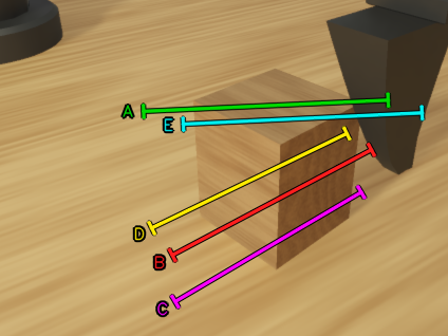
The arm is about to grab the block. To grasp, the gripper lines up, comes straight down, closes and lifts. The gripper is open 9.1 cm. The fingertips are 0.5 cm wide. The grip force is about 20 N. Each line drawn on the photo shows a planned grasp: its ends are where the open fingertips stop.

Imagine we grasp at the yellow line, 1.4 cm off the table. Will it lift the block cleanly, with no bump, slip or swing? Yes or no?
Yes
